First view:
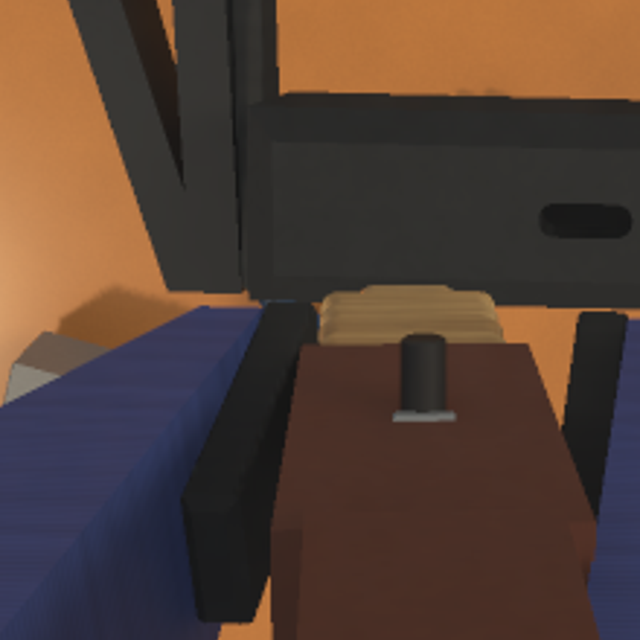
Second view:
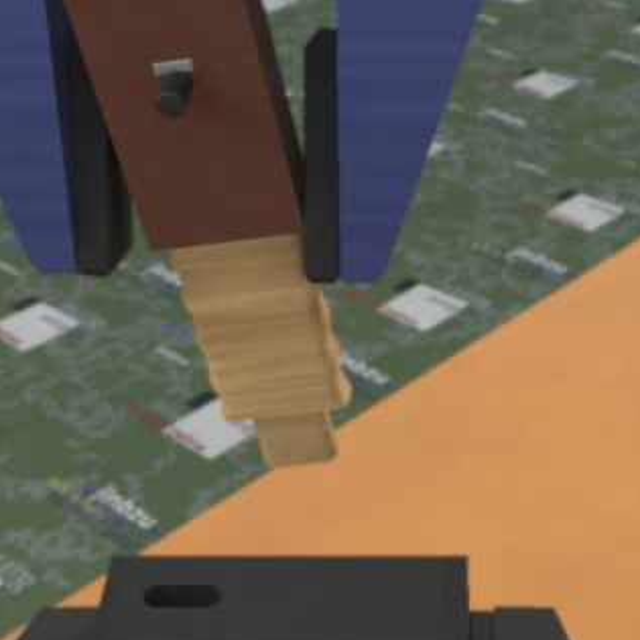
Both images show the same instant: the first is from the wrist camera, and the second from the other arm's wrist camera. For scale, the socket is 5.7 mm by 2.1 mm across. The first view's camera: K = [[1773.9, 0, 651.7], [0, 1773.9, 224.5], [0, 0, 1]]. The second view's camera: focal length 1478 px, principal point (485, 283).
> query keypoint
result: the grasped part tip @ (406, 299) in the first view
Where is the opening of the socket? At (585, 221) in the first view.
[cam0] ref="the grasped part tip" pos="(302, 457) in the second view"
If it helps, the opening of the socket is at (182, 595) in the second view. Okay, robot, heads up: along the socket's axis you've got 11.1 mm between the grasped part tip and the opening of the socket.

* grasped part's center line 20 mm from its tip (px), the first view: (415, 392)
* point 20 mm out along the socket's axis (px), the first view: (572, 275)
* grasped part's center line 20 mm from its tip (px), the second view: (232, 222)
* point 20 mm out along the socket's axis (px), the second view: (144, 390)
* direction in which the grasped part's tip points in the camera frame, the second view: [0.15, 0.80, 0.58]
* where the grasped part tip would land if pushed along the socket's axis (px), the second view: (314, 564)
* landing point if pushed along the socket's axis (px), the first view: (430, 266)
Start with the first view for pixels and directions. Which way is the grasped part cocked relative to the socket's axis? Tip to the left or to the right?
left
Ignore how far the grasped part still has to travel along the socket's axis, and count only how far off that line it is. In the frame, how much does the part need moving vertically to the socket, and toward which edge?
2.8 mm, toward the top edge
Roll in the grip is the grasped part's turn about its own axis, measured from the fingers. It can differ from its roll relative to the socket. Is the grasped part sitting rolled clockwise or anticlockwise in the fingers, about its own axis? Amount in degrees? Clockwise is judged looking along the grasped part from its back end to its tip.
0°
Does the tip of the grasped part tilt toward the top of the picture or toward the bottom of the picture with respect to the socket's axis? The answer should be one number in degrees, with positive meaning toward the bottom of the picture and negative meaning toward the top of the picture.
-2
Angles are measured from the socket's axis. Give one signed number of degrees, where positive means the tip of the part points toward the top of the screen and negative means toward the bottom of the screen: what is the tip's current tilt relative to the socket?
2
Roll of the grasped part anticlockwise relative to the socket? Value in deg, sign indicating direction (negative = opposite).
0
